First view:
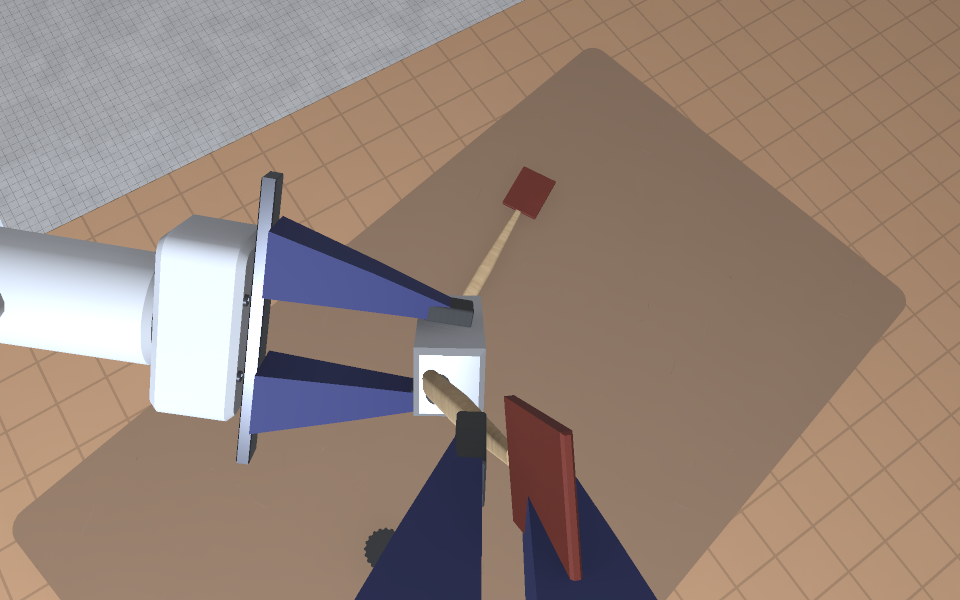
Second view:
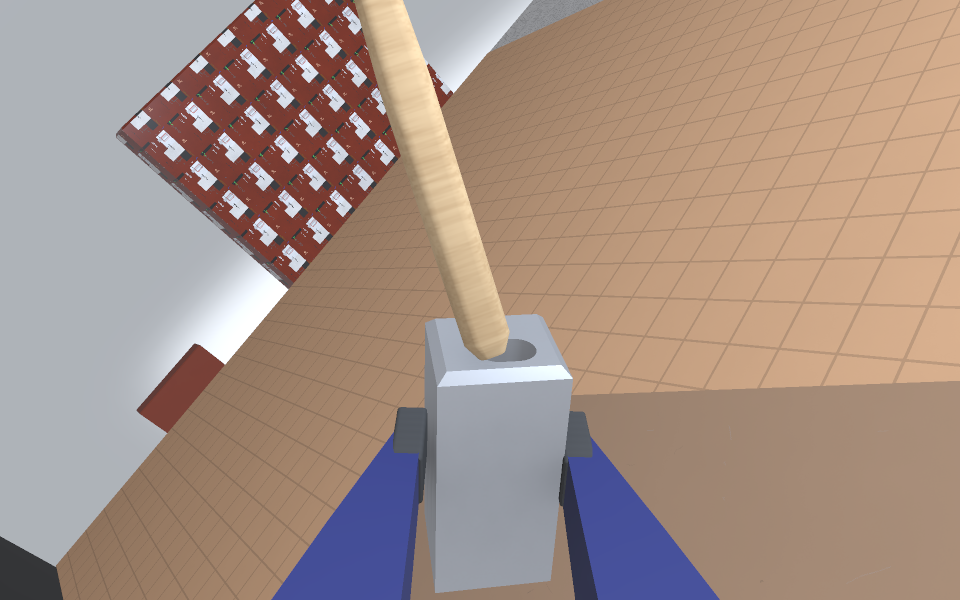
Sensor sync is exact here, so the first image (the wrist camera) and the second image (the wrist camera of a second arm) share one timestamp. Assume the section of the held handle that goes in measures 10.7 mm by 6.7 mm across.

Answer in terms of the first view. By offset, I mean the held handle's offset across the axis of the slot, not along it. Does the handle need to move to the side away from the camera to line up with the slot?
Yes
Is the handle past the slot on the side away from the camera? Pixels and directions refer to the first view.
No
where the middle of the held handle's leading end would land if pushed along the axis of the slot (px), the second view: (491, 358)
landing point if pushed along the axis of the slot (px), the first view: (429, 380)
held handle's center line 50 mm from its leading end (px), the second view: (422, 137)
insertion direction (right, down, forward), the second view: [-0.04, 0.89, 0.46]
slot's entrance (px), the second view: (506, 350)
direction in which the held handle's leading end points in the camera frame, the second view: [0.29, 0.91, 0.30]
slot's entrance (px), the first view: (437, 389)
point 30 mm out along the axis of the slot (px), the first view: (435, 427)
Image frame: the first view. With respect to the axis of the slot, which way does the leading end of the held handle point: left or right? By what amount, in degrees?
left, 10°
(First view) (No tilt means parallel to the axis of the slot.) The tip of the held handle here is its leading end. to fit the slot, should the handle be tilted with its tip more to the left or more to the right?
right
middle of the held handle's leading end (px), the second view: (492, 354)
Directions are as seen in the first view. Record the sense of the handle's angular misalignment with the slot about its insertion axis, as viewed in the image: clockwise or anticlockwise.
anticlockwise
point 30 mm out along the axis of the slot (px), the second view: (514, 228)
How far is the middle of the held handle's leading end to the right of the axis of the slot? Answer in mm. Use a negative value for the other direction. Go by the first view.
-3.6
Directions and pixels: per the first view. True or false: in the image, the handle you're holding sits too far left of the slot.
True
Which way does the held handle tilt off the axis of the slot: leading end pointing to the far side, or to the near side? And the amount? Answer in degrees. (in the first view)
far side, 18°
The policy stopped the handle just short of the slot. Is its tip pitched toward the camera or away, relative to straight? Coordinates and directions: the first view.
Its tip is pitched away from the camera.
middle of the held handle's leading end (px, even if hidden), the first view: (429, 381)
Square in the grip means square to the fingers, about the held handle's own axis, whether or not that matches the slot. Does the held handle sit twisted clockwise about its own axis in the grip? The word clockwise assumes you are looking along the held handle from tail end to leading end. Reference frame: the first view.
no
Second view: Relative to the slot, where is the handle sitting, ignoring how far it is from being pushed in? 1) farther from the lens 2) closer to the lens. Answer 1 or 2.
2
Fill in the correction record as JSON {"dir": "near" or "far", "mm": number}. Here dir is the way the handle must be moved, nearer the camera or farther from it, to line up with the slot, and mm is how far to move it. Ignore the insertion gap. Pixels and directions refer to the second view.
{"dir": "far", "mm": 4.2}
